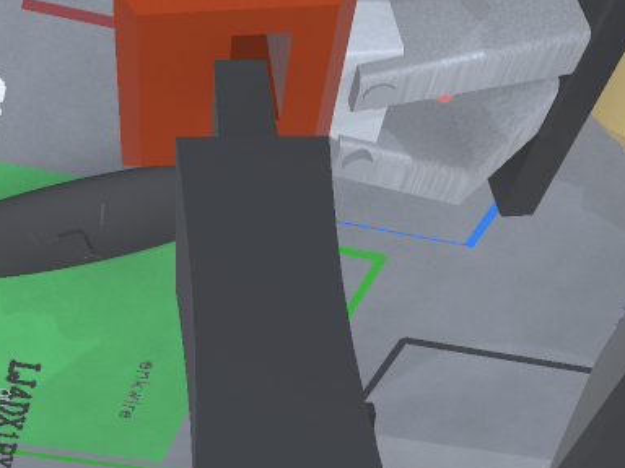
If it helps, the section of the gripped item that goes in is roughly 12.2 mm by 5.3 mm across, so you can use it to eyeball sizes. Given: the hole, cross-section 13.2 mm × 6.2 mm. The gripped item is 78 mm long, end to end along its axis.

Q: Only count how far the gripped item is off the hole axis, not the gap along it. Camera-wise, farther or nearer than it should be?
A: Nearer
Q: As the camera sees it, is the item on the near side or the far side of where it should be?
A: the near side
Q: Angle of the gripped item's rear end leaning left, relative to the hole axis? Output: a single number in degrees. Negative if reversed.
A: 0.3
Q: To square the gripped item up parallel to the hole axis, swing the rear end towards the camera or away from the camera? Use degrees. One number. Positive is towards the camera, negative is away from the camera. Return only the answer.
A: -20.9
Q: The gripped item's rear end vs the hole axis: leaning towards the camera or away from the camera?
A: Towards
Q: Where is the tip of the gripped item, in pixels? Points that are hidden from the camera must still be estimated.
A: (237, 111)
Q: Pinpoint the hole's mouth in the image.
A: (256, 80)
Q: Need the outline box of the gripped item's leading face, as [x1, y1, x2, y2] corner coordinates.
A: [212, 60, 263, 160]
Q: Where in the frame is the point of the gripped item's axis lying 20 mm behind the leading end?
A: (247, 213)
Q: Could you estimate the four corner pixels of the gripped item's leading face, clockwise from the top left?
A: (214, 60), (263, 60), (258, 159), (212, 160)
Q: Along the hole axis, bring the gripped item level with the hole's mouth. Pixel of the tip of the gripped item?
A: (233, 79)
